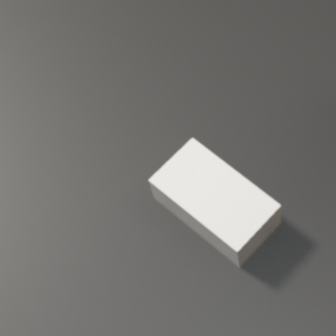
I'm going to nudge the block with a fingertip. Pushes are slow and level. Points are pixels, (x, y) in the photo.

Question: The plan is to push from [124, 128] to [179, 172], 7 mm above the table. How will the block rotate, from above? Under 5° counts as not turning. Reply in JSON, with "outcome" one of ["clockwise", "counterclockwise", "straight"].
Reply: {"outcome": "straight"}
